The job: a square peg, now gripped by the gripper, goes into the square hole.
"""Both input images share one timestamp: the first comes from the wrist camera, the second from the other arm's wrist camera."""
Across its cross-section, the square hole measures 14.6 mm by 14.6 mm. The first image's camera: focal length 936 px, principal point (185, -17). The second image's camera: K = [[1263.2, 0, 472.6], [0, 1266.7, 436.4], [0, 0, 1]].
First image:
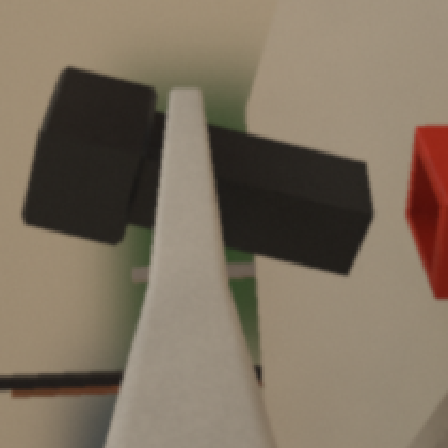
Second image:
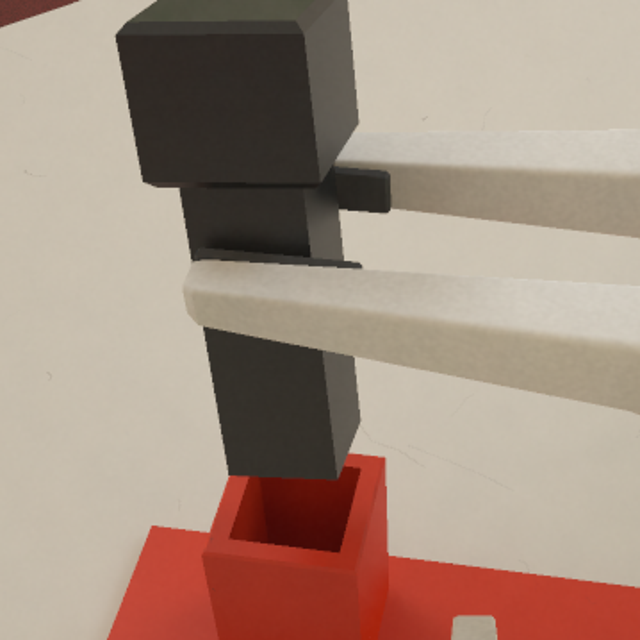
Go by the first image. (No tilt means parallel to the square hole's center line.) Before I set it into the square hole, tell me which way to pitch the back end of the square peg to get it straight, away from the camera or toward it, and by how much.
Away from the camera by 5°
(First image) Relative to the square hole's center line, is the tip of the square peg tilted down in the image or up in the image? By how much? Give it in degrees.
15 deg down
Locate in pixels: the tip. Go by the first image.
(357, 218)
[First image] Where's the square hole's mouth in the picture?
(423, 210)
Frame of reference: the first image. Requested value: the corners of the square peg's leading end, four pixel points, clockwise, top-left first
(366, 162), (374, 215), (347, 277), (341, 221)
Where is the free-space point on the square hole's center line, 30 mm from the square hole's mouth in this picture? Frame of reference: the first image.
(246, 217)
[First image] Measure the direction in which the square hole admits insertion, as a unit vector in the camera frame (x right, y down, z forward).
[1.00, -0.03, 0.02]
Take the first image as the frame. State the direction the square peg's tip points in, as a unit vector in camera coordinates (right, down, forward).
[0.97, 0.24, 0.04]
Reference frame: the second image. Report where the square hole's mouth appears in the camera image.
(296, 502)
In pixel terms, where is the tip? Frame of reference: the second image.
(296, 447)
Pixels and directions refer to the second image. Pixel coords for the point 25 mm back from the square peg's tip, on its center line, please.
(271, 263)
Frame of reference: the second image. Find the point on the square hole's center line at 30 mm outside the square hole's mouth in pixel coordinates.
(278, 335)
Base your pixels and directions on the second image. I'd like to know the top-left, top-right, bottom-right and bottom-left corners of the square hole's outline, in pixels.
(256, 455), (361, 468), (339, 553), (228, 538)
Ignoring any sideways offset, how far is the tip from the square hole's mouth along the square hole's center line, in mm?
11.4 mm
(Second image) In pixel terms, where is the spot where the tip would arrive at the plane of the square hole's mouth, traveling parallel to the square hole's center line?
(302, 505)
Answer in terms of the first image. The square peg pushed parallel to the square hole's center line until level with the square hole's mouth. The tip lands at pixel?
(425, 215)
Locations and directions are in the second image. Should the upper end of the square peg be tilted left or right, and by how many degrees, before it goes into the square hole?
Right, 2 degrees
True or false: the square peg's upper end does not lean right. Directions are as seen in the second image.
true
